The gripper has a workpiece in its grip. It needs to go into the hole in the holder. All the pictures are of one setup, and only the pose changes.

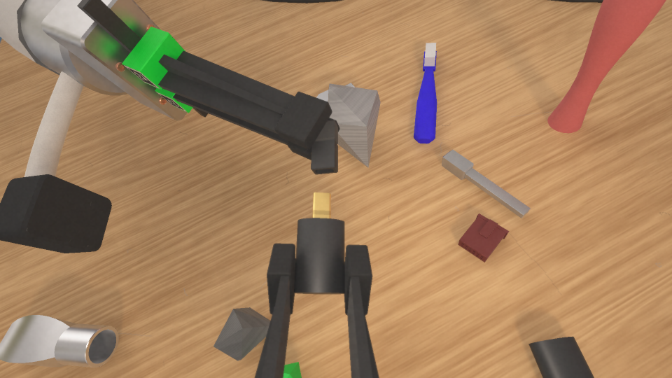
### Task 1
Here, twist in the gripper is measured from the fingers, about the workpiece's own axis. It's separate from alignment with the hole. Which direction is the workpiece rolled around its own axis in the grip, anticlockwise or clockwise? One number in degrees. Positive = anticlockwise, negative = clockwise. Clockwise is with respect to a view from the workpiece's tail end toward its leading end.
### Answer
-4

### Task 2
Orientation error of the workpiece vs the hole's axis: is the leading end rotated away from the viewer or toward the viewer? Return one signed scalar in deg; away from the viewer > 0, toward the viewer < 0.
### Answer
1

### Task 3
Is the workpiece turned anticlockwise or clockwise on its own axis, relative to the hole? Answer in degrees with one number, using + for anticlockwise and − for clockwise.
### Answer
-20

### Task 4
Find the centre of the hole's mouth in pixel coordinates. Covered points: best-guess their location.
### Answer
(324, 171)

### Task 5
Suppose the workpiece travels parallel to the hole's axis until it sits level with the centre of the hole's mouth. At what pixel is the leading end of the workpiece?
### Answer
(322, 173)

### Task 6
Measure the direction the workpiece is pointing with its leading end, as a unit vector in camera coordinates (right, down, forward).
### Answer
[0.01, -0.93, 0.37]

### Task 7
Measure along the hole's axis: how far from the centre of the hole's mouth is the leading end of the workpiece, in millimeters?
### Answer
10.3 mm

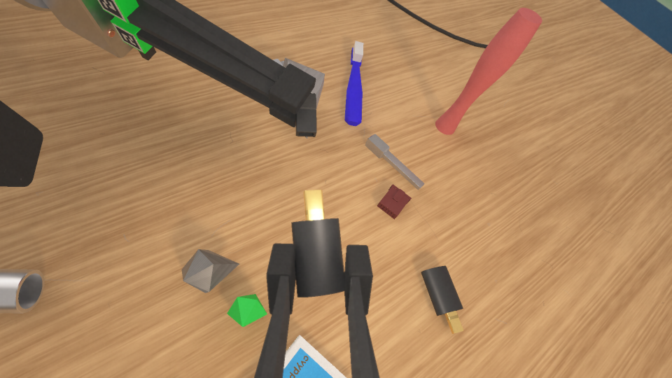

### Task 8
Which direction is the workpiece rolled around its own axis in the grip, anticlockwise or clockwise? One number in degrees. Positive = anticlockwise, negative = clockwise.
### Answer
-14

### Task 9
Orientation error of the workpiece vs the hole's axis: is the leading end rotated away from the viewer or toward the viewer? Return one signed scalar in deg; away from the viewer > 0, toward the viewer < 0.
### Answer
-8

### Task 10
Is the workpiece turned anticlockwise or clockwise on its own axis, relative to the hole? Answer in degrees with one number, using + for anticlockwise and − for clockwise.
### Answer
-6

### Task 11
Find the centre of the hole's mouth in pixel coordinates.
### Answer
(306, 134)

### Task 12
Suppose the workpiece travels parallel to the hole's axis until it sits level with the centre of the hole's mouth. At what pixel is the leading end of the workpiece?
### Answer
(311, 104)

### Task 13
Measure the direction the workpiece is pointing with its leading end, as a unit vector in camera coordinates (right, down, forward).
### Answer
[-0.10, -0.98, 0.14]

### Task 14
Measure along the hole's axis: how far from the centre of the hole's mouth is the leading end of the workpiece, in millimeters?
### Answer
43.5 mm

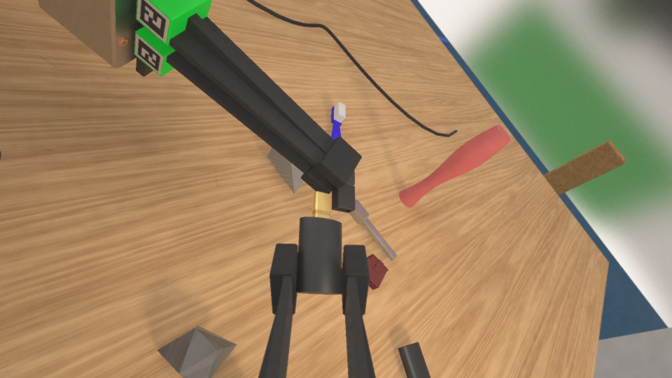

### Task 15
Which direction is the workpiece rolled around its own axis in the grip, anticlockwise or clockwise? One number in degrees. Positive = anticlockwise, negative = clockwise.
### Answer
-30

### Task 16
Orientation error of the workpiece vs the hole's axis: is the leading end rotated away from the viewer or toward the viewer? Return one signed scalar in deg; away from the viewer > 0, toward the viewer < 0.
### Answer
0

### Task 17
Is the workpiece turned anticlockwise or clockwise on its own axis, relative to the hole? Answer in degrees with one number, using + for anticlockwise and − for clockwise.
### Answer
-1

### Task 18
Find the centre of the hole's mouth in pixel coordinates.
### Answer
(343, 210)

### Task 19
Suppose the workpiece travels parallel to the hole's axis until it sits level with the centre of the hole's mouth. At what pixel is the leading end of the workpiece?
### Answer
(322, 190)

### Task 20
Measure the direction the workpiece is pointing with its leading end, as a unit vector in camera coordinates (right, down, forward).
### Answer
[0.01, -0.93, 0.37]

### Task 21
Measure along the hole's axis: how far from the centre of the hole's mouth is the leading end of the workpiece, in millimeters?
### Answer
1.7 mm

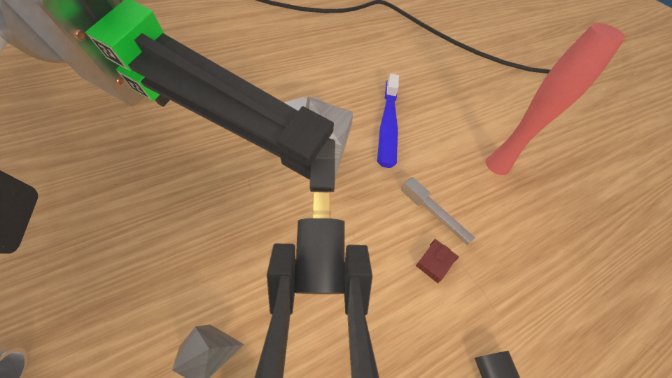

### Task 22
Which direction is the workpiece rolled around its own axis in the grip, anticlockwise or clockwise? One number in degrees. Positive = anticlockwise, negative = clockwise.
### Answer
0

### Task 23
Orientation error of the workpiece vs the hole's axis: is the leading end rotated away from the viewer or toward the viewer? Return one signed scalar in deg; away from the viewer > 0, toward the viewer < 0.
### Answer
0

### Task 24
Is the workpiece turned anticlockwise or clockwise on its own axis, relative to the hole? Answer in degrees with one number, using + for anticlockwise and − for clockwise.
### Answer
0

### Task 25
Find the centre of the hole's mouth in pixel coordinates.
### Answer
(322, 189)

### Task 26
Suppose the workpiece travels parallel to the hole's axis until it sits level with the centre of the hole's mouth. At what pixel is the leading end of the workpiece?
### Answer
(322, 189)

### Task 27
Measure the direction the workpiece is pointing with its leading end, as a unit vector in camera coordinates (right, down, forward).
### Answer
[0.01, -0.93, 0.37]

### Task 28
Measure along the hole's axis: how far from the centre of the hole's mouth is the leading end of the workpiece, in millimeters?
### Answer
2.2 mm

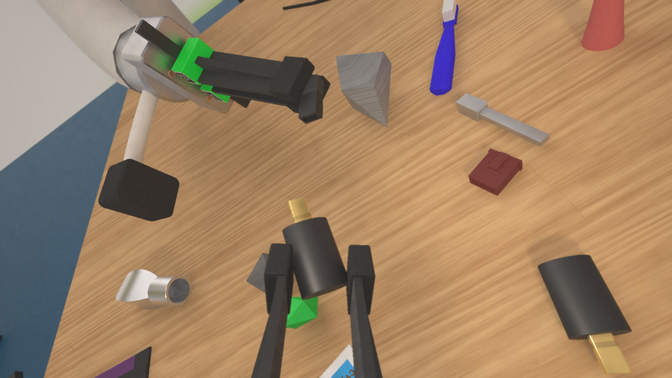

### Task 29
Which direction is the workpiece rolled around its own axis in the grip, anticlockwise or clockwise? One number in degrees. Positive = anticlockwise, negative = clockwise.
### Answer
-4

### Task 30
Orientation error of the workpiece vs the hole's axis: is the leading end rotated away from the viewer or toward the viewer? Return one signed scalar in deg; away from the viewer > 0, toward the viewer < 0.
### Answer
9

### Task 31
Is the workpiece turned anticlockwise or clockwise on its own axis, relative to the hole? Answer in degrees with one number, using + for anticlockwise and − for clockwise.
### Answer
-39

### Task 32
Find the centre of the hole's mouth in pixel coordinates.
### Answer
(310, 118)

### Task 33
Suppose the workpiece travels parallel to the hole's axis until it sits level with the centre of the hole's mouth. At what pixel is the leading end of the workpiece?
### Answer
(301, 115)

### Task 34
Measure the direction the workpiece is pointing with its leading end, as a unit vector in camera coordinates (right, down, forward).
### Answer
[-0.33, -0.83, 0.45]

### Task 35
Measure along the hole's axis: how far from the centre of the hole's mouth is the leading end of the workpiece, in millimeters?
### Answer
47.9 mm

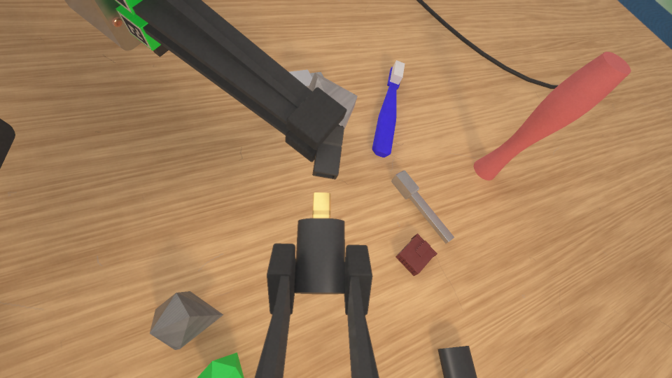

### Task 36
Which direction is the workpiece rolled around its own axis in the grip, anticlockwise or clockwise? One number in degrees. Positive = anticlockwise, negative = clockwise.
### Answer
2

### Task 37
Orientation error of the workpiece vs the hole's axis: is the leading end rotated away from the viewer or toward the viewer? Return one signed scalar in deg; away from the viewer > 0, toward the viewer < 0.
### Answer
5

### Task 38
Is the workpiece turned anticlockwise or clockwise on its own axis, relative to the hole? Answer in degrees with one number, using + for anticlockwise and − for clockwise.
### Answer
10

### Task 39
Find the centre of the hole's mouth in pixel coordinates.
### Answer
(325, 175)

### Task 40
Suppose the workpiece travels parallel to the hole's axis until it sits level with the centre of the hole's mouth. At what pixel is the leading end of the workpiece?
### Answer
(324, 177)

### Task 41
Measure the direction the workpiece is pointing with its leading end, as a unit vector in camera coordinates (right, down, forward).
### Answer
[0.01, -0.93, 0.37]

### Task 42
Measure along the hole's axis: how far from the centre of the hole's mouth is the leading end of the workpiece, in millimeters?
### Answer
8.2 mm

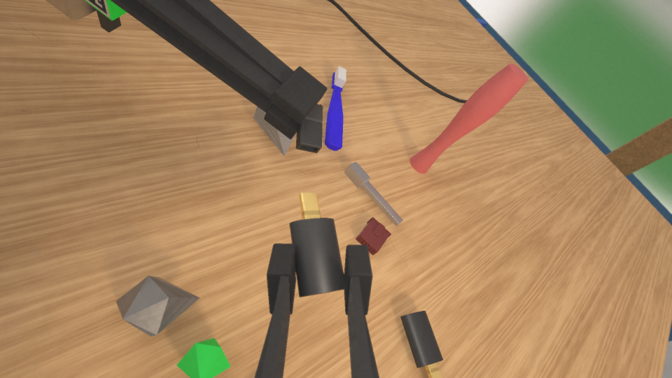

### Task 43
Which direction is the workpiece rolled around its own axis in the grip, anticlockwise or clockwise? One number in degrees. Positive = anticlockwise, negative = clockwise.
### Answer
-23

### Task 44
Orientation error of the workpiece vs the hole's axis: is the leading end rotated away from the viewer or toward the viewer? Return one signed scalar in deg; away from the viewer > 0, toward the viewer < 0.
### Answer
-2

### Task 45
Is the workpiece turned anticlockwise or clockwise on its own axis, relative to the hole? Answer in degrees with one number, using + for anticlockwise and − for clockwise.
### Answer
-2

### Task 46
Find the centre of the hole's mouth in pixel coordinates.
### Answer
(308, 148)

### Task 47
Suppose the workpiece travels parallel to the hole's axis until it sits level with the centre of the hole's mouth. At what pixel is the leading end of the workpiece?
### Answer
(309, 147)

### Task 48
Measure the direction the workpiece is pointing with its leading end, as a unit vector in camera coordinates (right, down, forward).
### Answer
[-0.18, -0.93, 0.32]

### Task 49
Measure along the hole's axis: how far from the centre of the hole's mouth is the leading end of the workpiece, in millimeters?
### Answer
24.8 mm

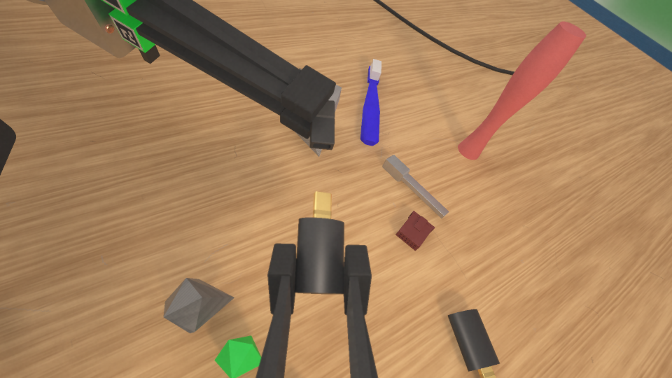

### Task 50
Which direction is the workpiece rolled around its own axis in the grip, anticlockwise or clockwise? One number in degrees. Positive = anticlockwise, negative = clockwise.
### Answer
-16

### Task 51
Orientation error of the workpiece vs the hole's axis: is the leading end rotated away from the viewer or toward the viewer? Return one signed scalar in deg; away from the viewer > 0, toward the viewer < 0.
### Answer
-1

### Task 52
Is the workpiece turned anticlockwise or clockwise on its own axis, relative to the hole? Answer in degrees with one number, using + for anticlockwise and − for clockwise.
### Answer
-9

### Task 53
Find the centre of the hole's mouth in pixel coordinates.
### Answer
(321, 146)

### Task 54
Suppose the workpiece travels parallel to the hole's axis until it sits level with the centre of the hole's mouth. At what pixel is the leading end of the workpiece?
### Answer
(323, 146)

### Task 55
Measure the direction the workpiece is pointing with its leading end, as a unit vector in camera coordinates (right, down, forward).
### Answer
[0.02, -0.94, 0.35]

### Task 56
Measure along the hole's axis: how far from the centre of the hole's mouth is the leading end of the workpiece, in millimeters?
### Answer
24.8 mm
